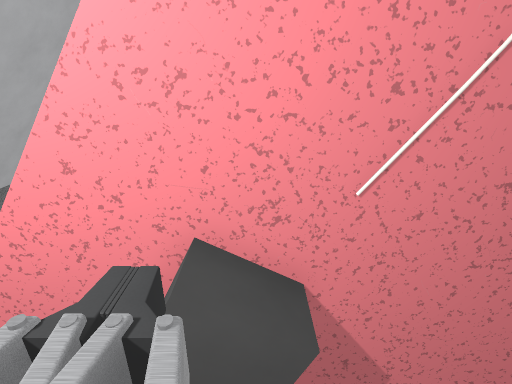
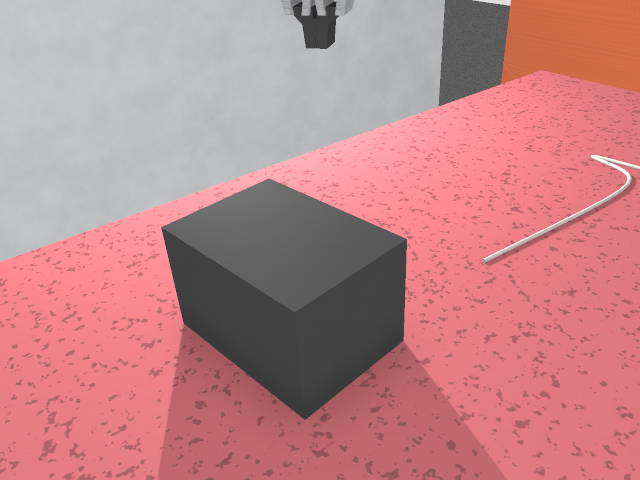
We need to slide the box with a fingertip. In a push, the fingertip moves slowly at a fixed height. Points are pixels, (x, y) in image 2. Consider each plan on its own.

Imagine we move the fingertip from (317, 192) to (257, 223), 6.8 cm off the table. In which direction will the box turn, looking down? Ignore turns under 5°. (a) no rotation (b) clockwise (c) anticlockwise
c

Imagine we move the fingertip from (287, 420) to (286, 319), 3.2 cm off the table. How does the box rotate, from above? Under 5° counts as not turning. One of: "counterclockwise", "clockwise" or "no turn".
counterclockwise
